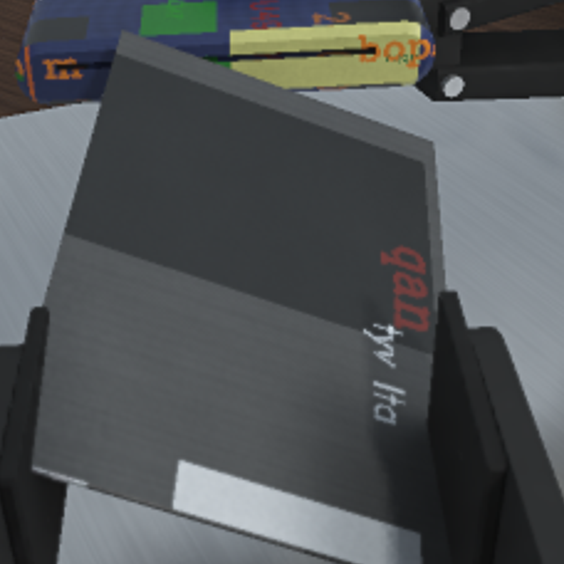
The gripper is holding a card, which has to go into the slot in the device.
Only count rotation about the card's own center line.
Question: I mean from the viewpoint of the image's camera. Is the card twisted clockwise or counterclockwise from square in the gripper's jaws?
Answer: Clockwise

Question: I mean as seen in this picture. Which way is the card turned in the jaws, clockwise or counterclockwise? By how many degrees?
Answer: Clockwise, 23 degrees

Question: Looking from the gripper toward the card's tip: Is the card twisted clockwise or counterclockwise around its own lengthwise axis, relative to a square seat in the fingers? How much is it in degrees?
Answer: Clockwise, 23 degrees
